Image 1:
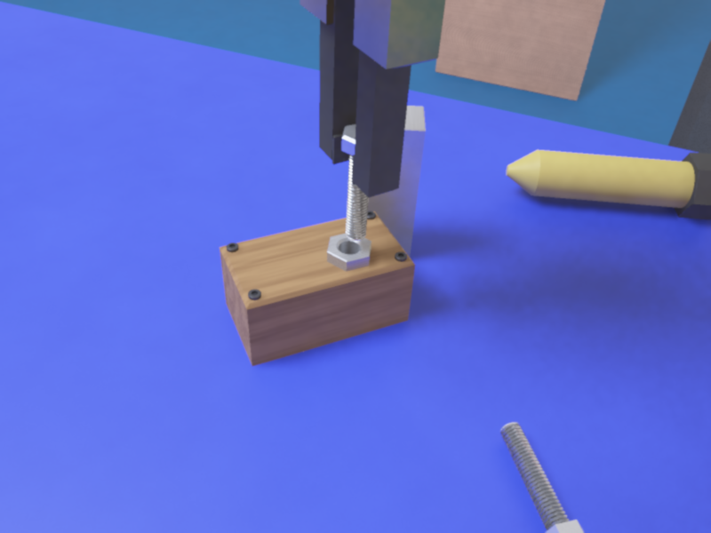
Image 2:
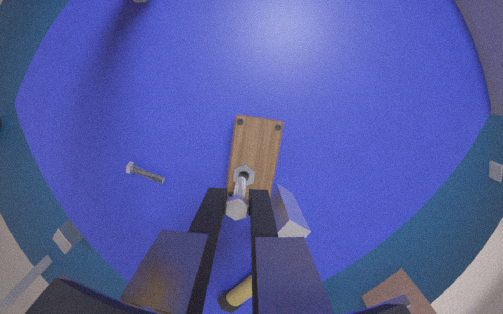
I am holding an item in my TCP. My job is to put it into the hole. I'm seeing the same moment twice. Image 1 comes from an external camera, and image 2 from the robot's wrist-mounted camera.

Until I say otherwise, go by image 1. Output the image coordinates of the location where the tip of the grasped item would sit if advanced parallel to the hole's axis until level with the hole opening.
x=355, y=246
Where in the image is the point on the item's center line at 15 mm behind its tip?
x=357, y=209
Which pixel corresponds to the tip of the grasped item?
x=355, y=234
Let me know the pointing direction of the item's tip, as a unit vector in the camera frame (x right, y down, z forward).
[-0.05, 0.74, 0.68]
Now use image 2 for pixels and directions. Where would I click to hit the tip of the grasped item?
x=241, y=181
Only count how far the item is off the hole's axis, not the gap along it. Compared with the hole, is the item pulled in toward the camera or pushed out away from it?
Pushed out
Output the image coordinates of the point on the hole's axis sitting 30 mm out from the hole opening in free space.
x=242, y=189
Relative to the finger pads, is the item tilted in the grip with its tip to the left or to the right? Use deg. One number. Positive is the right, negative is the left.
+1
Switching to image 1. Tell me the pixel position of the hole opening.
x=349, y=245
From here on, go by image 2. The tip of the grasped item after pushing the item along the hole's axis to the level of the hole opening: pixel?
x=241, y=178
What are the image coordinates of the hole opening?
x=243, y=176
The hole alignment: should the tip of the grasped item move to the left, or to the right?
Right
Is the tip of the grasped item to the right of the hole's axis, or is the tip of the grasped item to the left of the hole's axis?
Left
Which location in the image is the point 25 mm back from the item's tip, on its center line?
x=239, y=192
